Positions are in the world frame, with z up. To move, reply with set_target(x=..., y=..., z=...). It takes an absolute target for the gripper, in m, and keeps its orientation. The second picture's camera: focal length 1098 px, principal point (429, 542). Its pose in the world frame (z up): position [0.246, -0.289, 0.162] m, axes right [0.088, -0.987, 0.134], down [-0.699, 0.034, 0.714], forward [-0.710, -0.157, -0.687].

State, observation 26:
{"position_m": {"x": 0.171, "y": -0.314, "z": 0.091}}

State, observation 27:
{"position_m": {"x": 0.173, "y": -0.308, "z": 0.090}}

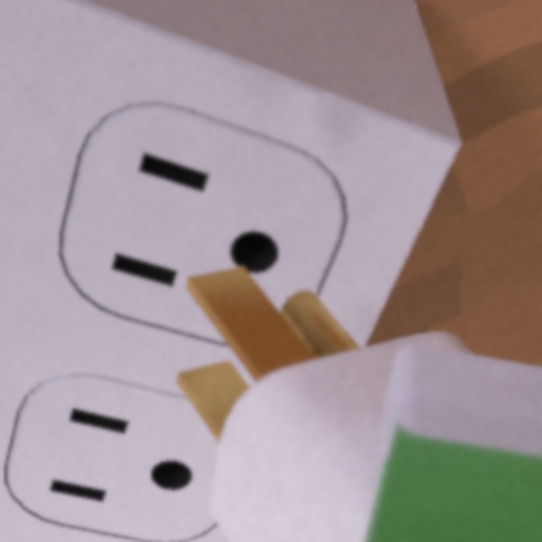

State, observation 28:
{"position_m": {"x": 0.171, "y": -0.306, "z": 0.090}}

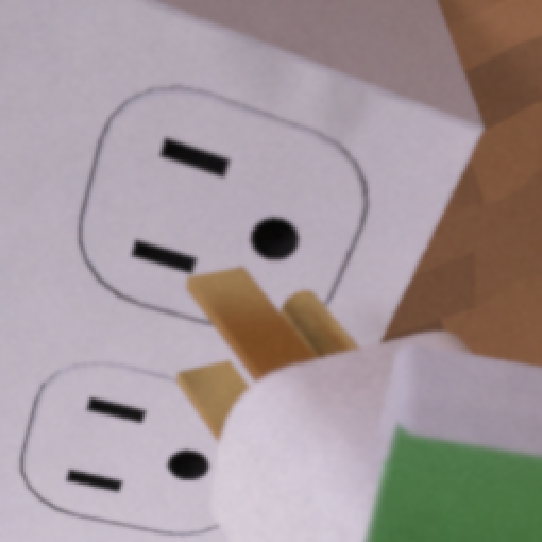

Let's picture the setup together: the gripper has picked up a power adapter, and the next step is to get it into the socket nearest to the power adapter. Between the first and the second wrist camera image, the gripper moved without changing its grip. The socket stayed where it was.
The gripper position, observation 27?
{"x": 0.173, "y": -0.308, "z": 0.090}
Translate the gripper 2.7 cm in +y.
set_target(x=0.171, y=-0.279, z=0.090)
